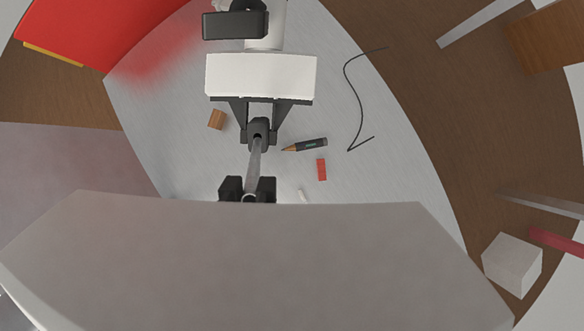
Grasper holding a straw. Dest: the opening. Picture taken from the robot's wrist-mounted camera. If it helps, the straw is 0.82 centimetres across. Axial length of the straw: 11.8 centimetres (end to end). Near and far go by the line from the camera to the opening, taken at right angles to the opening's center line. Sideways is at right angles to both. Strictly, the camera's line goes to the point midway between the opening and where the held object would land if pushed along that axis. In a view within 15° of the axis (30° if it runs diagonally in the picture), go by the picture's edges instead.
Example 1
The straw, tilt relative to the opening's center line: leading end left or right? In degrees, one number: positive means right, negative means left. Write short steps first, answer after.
Leading end at [257, 141]
50 mm back along its center line: [255, 157]
If it were straight, that would be at [249, 157]
The difference has a component of 5.2 px right
At about 1.33 px/mm, that's 5.2 / 1.33 = 3.9 mm
Its tail end leans asin(3.9 / 50) = 4° that way, so its leading end points left
Answer: -4
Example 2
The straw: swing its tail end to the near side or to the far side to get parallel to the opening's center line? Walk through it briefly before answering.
Leading end at [257, 141]
50 mm back along its center line: [255, 157]
If it were straight, that would be at [249, 157]
The difference has a component of 3.7 px to the near side
At about 1.25 px/mm, that's 3.7 / 1.25 = 3.0 mm
Its tail end leans asin(3.0 / 50) = 3° that way, so its leading end points to the far side
Answer: far side
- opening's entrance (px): [257, 137]
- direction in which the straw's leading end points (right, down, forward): [-0.11, -0.34, 0.93]
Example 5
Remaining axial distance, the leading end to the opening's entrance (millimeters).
Hard to tell at this size: roughly 8 to 32 mm. A closer look would help.
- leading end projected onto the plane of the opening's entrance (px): [259, 137]
